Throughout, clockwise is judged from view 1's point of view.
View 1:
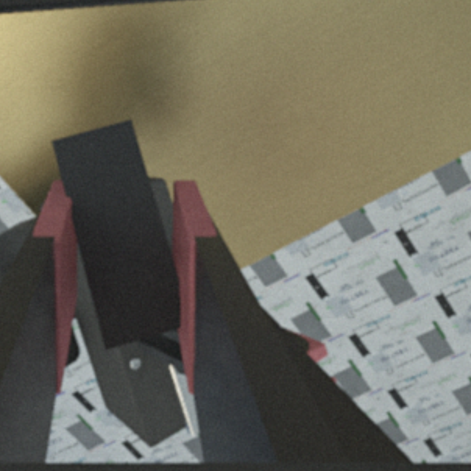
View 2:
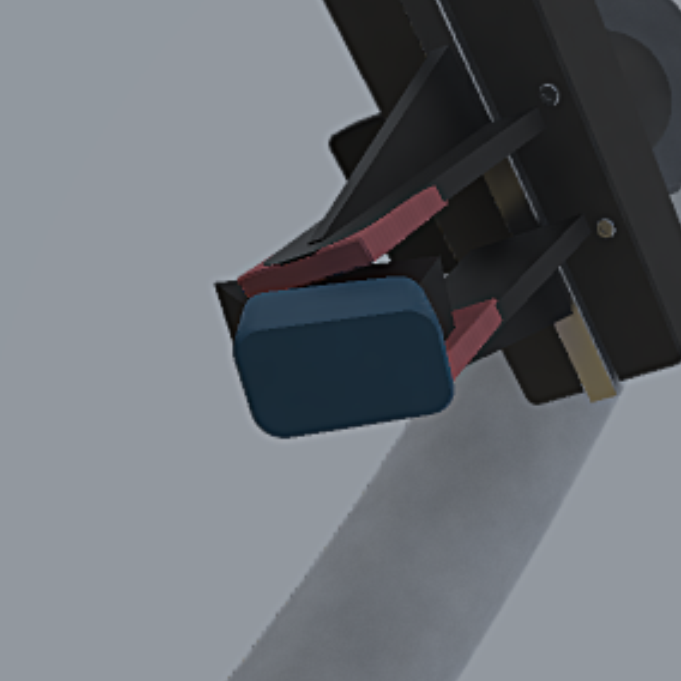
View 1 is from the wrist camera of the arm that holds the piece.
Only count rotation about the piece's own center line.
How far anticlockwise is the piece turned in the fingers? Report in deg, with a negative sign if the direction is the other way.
15.7
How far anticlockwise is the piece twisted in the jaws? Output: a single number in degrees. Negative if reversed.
15.7
